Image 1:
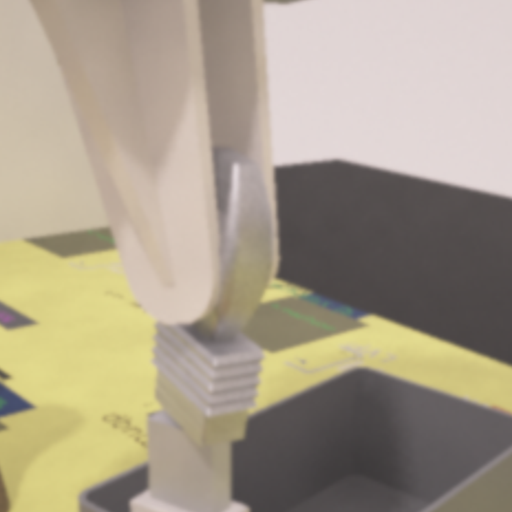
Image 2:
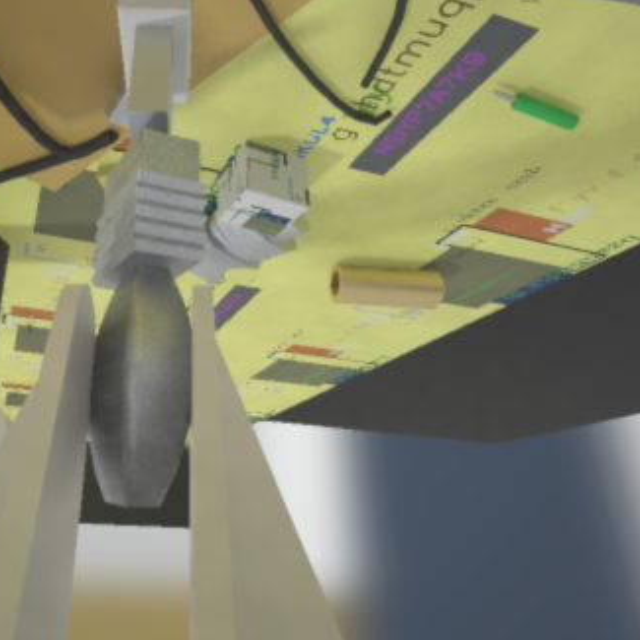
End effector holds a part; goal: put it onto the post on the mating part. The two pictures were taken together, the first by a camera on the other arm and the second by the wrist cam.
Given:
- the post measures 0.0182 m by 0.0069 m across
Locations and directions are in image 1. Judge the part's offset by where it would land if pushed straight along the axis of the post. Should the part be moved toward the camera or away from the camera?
away from the camera
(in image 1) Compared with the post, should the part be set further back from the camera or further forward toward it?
Further back
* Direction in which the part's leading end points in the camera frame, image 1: [-0.17, 0.86, 0.48]
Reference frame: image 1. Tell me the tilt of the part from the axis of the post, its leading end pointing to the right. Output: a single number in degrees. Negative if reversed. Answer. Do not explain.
-7
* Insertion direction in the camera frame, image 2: [0.02, -0.89, 0.46]
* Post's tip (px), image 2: [149, 144]
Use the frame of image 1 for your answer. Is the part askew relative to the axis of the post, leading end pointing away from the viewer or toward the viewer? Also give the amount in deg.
5° away
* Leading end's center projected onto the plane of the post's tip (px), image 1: [198, 426]
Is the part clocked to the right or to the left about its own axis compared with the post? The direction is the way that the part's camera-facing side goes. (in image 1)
Left
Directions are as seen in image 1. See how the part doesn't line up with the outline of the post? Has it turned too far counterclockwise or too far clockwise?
clockwise
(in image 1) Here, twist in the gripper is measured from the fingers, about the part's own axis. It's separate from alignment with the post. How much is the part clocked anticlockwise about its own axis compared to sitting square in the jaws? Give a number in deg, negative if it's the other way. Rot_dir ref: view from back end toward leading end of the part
-23
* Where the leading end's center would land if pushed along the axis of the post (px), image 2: [150, 153]
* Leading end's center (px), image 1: [197, 418]
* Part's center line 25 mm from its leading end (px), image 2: [142, 292]
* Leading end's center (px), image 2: [150, 161]
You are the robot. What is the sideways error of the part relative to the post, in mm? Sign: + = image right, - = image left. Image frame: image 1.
+2.1 mm
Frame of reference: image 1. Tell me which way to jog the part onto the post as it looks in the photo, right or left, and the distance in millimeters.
Left, 2.1 millimeters
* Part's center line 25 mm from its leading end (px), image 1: [211, 315]
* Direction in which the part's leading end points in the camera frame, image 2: [0.02, -0.95, 0.32]
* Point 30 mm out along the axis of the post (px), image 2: [138, 295]
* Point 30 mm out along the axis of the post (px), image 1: [186, 294]
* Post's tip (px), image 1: [188, 423]
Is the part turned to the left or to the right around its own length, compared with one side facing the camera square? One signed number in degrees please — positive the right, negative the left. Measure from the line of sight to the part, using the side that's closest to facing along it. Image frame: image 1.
33
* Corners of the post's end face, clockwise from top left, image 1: [146, 418], [166, 407], [230, 427], [212, 439]
